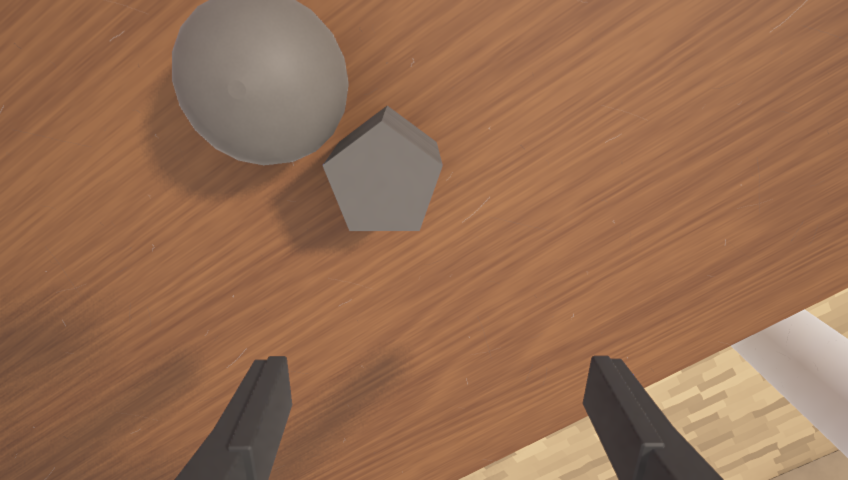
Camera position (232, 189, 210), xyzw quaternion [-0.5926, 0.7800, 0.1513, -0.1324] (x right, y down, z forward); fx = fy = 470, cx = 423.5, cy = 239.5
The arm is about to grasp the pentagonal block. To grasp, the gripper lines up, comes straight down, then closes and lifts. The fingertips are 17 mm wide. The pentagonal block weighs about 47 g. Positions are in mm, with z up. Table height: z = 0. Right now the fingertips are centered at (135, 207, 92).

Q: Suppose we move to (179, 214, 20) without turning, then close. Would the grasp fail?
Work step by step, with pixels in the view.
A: Open fingertips: (275, 189) and (498, 191)
Their height above the table: 20 mm
Way in: clear.
The fingers overlap it by 22 mm from their tips.
Width at the pads: 37 mm
Once gripped, the pads press on it about 20° from head-on.
Weight: about 47 g
Center of mass: (386, 169), 9 mm horizontally from the middle of where it's gripped
The pads can hold that.
Answer: No.

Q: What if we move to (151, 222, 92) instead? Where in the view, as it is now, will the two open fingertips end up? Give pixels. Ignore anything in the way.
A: (221, 351) and (529, 351)

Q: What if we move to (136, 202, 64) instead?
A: (320, 326) and (573, 327)

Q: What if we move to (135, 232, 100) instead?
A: (205, 417) and (514, 415)

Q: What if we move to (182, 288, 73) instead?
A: (12, 287) and (304, 288)

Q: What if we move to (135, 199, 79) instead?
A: (322, 349) and (597, 349)

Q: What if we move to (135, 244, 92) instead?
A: (181, 407) and (473, 406)

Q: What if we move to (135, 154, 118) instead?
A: (463, 403) and (825, 401)
